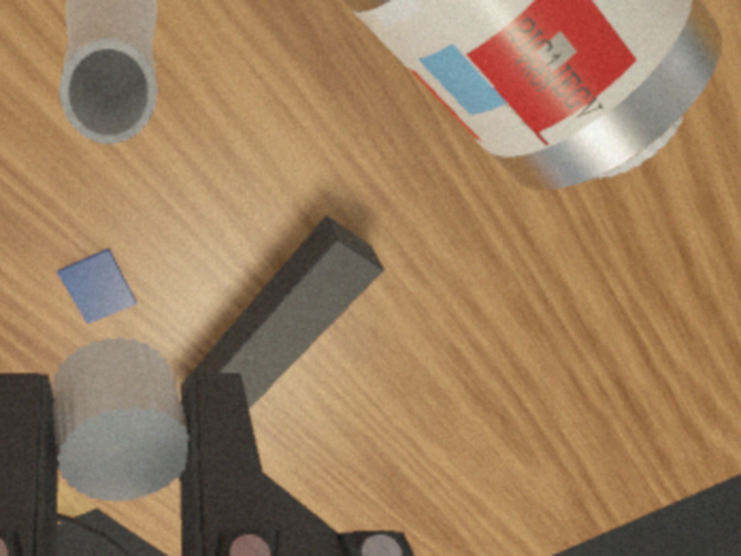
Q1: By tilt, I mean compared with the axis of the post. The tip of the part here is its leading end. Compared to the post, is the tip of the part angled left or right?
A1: Left.
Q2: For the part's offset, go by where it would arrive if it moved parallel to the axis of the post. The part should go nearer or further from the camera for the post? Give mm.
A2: Nearer, 37 mm.
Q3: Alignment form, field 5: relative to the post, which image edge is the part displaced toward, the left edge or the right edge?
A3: Right edge
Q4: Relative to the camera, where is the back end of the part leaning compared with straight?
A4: Away from the camera
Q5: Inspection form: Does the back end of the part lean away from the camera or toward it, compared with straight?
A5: The back end leans 3° away from the camera.
